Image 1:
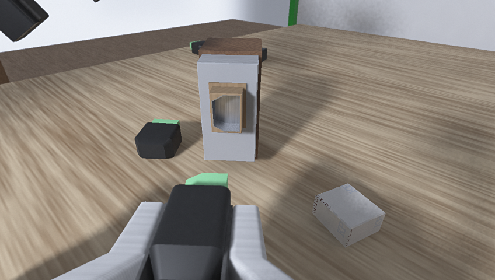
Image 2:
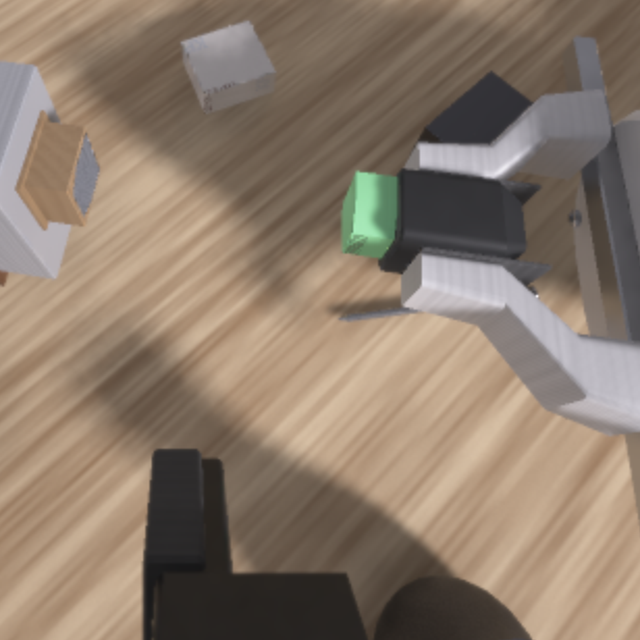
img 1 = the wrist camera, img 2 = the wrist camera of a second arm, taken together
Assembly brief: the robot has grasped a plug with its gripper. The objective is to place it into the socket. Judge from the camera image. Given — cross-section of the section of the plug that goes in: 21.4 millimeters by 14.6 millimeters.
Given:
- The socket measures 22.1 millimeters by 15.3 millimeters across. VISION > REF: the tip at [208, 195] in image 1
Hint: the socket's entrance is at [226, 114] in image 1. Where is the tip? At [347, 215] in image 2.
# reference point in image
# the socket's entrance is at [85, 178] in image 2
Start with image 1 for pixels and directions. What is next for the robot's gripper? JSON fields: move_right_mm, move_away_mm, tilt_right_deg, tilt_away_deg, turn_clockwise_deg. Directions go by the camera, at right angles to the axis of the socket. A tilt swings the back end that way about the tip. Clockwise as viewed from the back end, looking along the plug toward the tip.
{"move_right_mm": 0.0, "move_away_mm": 0.0, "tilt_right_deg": 0, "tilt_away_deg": 0, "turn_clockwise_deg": 0}
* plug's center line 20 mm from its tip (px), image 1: [198, 240]
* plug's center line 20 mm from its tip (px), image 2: [429, 226]
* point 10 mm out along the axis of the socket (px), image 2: [122, 183]
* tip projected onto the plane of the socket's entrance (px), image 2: [85, 178]
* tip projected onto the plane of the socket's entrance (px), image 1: [226, 114]
